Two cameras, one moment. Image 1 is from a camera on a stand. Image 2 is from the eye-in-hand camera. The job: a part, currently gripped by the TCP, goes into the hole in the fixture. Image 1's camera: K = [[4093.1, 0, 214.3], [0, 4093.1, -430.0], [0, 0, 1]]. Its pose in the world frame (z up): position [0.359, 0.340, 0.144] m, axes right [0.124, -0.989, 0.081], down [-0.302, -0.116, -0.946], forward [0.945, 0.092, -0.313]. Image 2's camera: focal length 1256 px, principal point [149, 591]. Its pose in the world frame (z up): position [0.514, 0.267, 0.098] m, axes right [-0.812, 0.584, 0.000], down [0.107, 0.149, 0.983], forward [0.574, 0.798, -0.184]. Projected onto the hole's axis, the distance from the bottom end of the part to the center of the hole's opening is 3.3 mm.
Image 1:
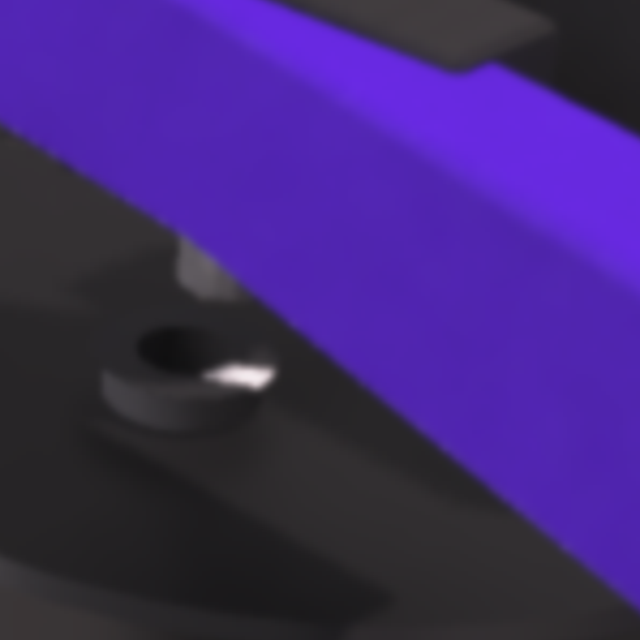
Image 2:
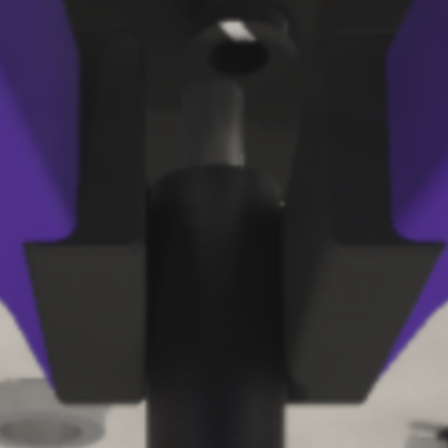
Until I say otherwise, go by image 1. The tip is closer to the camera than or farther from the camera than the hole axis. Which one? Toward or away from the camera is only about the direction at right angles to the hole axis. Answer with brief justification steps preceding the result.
Image 1: tip at [224, 289], hole at [185, 351]
Image 2: tip at [212, 87], hole at [238, 57]
Let g be the gap along the axis, d the offset away from image 1's camera, and s the offset to the right in image 1
s ≈ 1.9 mm
In image 1 it looks 3.7 mm out along the axis: 0.87 g + 0.49 d = 3.7
In image 2 it looks -2.5 mm across the axis (right is positive): -0.81 d - 0.59 s = -2.5
Solving: g = 3.3 mm, d = 1.7 mm
Answer: Farther
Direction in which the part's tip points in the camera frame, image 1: [-0.08, 0.95, 0.31]
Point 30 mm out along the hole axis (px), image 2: [242, 365]
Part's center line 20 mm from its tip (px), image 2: [214, 292]
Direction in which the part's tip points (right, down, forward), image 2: [0.00, -0.98, 0.18]
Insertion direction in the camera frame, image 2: [0.00, -0.98, 0.18]
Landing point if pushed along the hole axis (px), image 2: [211, 54]
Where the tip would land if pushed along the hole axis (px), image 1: [219, 340]
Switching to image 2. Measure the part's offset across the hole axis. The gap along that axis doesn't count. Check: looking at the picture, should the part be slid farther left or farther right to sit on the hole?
Farther right
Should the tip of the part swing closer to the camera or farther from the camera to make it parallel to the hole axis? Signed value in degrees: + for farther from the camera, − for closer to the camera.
0
